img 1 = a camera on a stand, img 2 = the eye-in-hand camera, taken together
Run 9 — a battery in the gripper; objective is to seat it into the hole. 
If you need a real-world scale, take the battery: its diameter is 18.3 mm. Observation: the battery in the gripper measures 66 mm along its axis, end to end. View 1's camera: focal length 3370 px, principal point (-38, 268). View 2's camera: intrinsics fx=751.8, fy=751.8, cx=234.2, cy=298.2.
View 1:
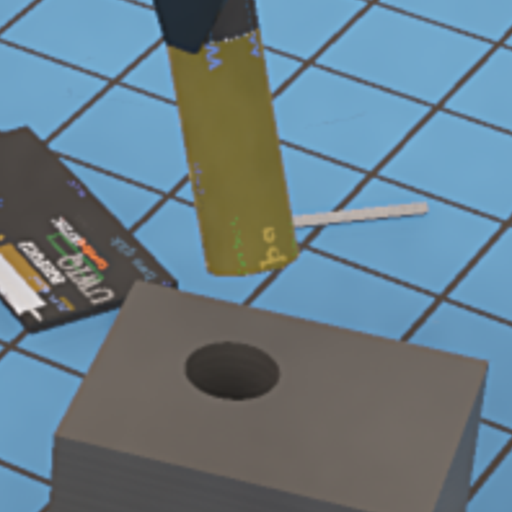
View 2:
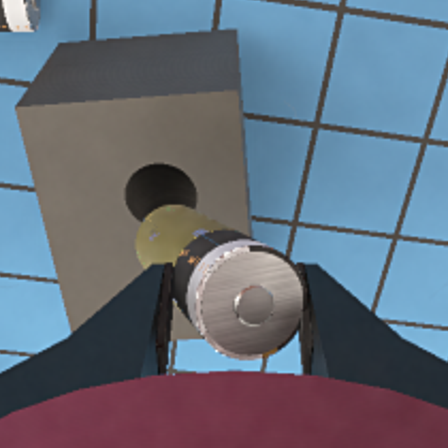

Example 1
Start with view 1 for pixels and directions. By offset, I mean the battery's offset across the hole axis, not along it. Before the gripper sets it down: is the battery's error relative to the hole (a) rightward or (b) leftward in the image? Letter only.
a

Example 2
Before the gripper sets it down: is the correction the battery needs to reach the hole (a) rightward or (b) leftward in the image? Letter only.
b

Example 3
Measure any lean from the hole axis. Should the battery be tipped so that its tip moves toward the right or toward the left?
Its tip should move toward the left.

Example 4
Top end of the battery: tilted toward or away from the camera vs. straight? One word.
away

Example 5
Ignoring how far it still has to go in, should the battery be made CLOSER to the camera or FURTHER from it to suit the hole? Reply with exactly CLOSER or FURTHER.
CLOSER

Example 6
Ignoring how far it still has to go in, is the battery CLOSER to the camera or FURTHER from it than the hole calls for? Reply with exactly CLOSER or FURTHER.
FURTHER
